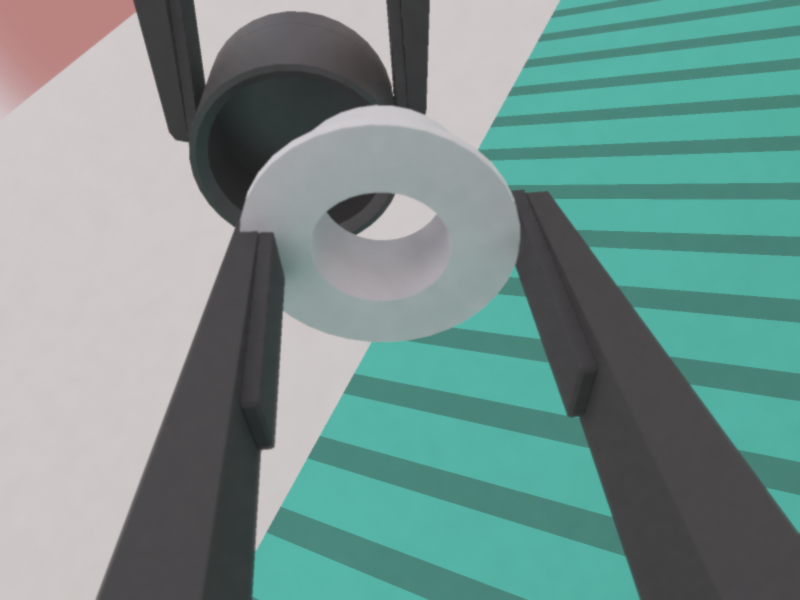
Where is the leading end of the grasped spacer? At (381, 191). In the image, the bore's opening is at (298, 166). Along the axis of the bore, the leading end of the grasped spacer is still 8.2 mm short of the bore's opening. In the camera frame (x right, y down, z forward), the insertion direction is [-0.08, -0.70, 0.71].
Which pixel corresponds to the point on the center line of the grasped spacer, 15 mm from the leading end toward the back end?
(381, 242)

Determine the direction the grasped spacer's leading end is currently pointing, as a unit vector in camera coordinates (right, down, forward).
[-0.01, -0.71, 0.71]

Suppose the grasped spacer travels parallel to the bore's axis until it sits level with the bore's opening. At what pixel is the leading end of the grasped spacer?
(379, 167)

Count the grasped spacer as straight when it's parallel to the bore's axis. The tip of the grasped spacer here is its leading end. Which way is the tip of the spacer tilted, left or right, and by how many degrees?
Right, 4 degrees

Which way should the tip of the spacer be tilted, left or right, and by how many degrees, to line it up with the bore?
Left, 4 degrees

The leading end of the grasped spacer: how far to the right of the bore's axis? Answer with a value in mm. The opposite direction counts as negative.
+16

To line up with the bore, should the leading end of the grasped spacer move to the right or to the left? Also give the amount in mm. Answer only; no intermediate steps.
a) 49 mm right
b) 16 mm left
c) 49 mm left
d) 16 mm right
b
